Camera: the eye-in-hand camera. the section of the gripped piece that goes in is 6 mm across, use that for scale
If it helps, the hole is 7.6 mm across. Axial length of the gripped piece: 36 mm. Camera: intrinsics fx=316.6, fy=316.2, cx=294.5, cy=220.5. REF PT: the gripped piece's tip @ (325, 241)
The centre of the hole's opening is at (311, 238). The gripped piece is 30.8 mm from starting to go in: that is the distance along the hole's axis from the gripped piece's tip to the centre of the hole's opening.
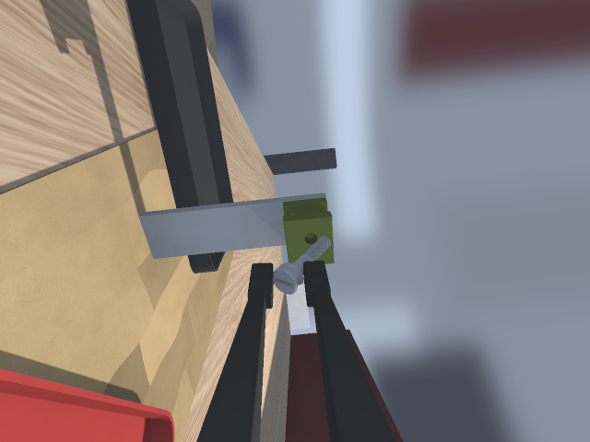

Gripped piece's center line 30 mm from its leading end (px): (291, 274)
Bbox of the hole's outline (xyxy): [304, 232, 317, 244]
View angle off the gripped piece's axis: 38°
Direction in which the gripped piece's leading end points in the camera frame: [0.51, -0.38, 0.77]
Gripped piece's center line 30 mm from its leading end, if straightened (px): (335, 280)
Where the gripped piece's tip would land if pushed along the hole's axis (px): (318, 214)
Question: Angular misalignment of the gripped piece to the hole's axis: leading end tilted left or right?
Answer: Right
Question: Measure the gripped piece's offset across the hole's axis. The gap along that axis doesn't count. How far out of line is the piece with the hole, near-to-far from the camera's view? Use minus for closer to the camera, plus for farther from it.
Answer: -14 mm
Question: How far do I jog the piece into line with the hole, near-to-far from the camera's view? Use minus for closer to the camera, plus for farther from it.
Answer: +14 mm
